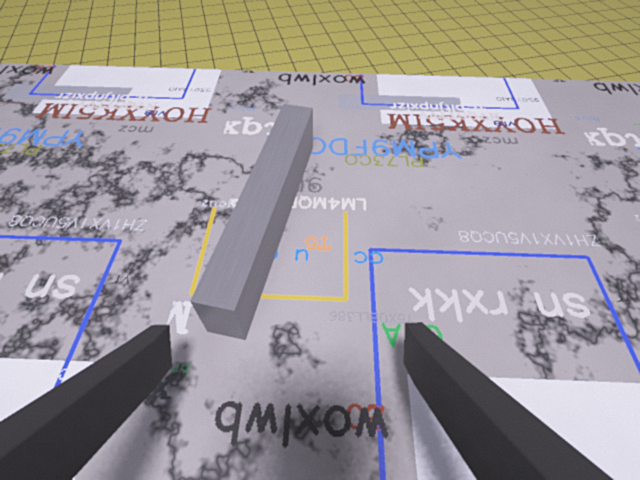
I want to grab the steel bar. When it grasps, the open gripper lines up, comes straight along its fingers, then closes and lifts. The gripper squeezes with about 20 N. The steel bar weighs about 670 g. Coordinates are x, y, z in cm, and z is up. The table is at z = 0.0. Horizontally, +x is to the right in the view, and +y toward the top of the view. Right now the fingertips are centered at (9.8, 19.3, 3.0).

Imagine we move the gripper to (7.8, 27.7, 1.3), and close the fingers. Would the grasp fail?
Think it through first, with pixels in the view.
Open fingertips: (180, 210) and (343, 210)
Their height above the table: 1.3 cm
Way in: clear.
The fingers overlap it by 3.4 cm from their tips.
Width at the pads: 2.6 cm
Once gripped, the pads press on it head-on.
Weight: about 670 g
Center of mass: (267, 204)
The pads can hold that.
Answer: No.

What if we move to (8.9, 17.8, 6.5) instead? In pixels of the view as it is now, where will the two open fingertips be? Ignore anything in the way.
(89, 352) and (403, 349)

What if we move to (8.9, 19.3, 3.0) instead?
(147, 345) and (380, 343)

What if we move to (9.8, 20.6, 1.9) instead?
(186, 328) and (395, 326)

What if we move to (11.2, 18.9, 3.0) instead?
(205, 355) and (441, 353)

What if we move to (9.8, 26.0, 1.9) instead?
(208, 226) and (382, 225)

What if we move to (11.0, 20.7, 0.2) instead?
(222, 340) and (414, 338)

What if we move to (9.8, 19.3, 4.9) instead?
(154, 326) and (414, 323)

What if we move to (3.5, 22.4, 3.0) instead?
(41, 277) and (251, 275)
